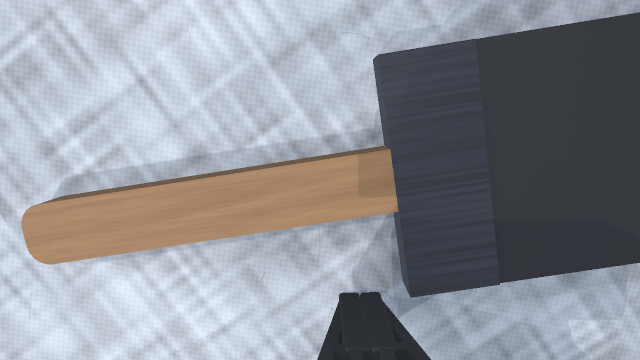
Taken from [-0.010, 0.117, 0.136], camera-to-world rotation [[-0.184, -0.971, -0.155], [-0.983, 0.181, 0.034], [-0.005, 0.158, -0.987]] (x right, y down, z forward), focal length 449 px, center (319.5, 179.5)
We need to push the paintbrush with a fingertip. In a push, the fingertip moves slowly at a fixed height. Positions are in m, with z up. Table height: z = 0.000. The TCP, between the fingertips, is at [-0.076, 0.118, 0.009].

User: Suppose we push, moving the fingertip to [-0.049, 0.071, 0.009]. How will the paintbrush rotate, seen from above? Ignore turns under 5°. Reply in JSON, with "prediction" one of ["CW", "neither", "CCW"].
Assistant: {"prediction": "CCW"}

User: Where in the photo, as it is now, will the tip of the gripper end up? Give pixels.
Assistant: [501, 210]

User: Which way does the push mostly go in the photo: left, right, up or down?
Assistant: right

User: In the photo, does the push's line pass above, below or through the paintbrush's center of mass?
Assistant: Below it
